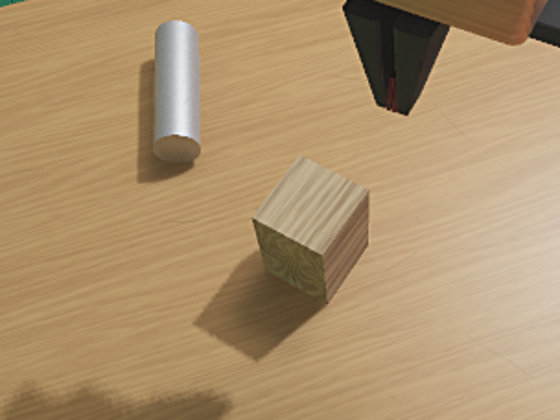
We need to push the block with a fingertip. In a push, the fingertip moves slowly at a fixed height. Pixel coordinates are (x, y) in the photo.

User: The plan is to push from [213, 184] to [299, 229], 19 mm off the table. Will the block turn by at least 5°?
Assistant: No.
